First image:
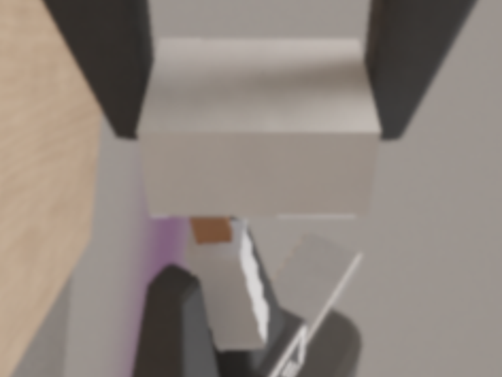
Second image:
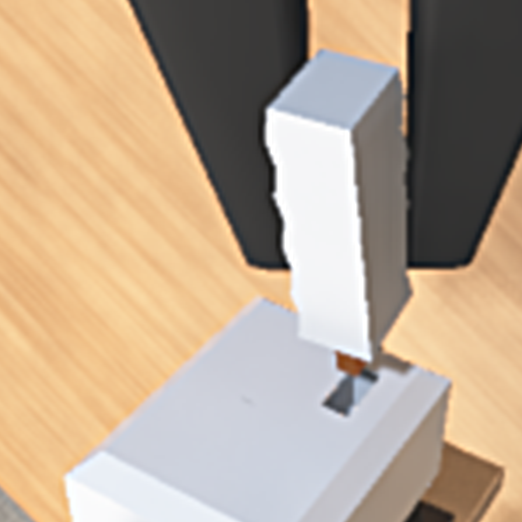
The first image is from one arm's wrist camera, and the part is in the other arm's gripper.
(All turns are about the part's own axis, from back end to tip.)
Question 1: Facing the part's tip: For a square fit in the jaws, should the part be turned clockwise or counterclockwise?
clockwise

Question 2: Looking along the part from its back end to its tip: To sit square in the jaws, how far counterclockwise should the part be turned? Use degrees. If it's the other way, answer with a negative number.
27
